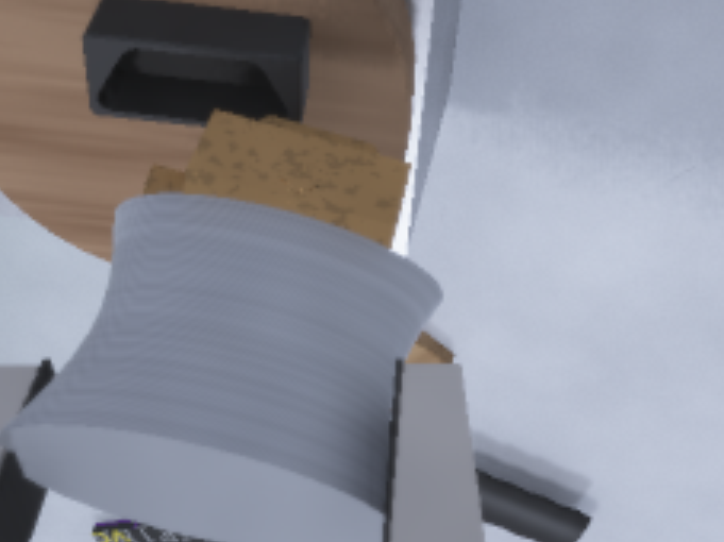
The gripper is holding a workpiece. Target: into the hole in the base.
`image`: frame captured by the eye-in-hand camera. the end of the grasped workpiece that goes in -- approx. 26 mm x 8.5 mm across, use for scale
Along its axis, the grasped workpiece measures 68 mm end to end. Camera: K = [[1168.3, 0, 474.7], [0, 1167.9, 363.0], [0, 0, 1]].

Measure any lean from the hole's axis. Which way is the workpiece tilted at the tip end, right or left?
Right
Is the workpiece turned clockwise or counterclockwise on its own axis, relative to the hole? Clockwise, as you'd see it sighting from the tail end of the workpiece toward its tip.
Clockwise
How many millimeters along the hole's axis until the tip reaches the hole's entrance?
1.6 mm
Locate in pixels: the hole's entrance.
(193, 88)
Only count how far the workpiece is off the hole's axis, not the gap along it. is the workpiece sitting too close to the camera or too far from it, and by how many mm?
too far from the camera, 3.7 mm
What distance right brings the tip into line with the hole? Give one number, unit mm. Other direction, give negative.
-19.6
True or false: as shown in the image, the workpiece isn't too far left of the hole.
True
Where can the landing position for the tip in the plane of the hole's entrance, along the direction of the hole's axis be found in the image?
(318, 145)
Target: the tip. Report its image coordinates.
(317, 151)
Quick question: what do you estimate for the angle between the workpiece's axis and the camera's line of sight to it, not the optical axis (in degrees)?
35
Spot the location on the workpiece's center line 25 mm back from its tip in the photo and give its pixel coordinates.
(282, 253)
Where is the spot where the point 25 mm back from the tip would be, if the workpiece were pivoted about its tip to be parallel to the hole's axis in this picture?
(298, 255)
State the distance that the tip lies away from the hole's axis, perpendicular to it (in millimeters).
19.9
